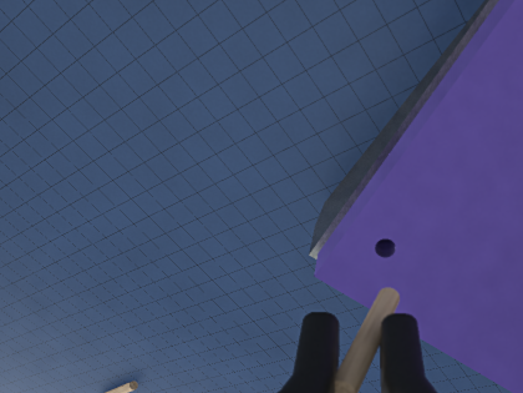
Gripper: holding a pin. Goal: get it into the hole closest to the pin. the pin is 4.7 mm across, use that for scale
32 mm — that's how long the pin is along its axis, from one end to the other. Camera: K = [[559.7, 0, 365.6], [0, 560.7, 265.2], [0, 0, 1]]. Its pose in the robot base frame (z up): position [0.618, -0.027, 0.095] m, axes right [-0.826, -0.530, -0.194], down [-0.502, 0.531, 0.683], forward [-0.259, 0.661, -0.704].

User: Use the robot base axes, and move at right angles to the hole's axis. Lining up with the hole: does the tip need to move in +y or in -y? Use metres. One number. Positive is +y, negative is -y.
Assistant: +0.001
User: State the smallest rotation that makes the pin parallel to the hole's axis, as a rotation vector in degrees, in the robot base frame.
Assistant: [9, -12, -5]
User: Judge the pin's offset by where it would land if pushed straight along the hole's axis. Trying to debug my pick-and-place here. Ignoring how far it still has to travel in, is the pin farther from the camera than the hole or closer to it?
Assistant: Closer
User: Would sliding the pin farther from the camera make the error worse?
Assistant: No
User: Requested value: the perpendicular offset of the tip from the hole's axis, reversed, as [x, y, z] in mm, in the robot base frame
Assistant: [-0.8, 1.0, 0.4]
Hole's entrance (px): (385, 248)
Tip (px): (389, 297)
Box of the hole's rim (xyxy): [374, 238, 395, 257]
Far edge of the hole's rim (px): (385, 257)
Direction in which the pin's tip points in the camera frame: [0.28, -0.44, 0.85]
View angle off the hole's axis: 26°
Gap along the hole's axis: 0.027 m
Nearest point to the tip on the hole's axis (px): (389, 302)
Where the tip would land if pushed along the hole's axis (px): (385, 243)
